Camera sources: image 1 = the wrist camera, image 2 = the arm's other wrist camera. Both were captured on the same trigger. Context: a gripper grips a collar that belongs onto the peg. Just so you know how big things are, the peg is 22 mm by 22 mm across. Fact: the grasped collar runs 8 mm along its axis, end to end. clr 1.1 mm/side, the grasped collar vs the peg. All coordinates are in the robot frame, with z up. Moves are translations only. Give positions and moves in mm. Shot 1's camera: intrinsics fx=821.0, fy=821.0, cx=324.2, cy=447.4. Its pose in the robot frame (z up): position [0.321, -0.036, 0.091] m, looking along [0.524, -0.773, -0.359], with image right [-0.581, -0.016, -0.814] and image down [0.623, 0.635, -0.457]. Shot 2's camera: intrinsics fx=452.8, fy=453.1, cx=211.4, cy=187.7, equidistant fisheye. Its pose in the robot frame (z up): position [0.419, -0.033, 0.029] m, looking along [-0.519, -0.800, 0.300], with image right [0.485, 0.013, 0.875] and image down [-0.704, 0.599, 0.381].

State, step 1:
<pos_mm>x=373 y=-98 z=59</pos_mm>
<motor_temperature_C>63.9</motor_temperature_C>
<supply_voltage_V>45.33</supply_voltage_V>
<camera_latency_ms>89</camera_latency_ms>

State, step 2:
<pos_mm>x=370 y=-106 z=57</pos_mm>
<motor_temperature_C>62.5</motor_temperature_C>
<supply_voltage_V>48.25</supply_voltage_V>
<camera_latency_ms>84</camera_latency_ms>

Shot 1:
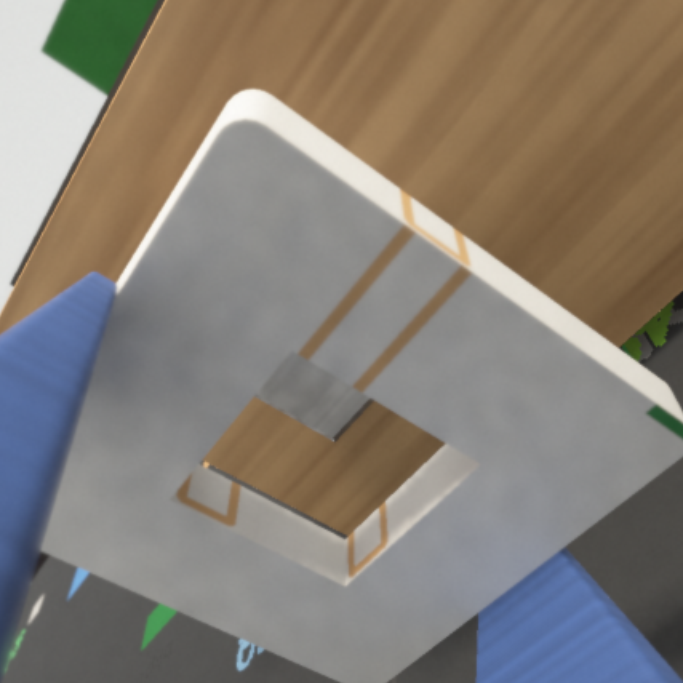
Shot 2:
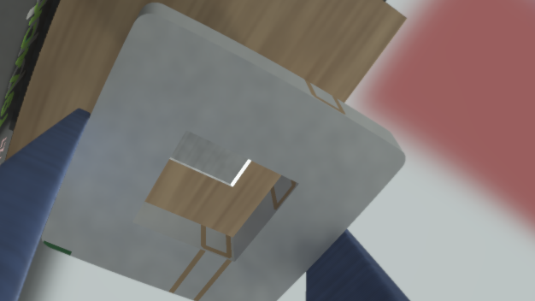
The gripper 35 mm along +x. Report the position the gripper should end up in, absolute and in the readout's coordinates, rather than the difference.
x=405 y=-106 z=57
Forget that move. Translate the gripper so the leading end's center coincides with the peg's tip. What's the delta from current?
x=0 y=-16 z=1
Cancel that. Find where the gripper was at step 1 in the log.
x=373 y=-98 z=59
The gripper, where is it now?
x=370 y=-106 z=57
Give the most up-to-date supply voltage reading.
48.25 V
